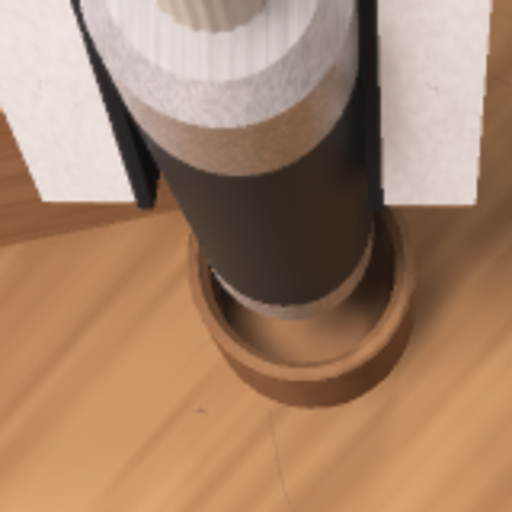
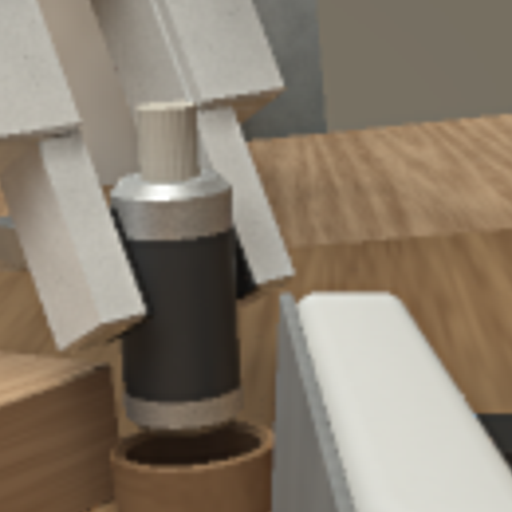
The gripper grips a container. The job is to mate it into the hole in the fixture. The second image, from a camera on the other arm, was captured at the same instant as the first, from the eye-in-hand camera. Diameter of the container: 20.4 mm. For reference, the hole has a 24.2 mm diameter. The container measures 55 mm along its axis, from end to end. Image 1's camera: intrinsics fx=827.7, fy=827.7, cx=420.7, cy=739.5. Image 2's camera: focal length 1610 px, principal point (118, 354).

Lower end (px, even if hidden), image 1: (290, 238)
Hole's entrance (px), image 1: (301, 261)
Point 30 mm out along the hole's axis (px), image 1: (257, 97)
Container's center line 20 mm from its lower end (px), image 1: (263, 143)
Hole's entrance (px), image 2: (192, 443)
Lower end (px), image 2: (184, 420)
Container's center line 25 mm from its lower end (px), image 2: (176, 281)
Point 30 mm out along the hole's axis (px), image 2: (175, 275)
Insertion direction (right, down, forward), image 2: [0.11, 0.97, 0.23]
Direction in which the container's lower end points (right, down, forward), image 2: [0.07, 0.96, 0.27]
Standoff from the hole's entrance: 0.42 cm
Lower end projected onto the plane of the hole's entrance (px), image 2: (186, 443)
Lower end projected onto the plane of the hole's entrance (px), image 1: (295, 255)
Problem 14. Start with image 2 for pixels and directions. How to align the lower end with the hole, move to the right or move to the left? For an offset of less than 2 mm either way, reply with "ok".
ok
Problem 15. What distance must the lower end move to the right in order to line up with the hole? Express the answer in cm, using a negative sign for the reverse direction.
0.10
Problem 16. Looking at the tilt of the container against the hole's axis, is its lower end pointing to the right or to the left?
Left
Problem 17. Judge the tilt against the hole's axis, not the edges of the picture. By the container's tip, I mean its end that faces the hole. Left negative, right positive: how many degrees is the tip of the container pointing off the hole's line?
-2°
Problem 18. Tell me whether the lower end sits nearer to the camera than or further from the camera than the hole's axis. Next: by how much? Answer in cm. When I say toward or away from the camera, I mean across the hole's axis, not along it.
0.02 cm further
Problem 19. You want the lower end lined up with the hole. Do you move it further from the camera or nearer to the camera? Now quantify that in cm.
0.02 cm nearer
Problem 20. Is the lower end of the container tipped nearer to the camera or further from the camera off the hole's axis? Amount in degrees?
2° further
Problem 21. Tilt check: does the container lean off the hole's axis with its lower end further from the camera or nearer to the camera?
Further
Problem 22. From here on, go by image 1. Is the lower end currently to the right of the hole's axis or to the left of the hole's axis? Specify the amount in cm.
0.05 cm left
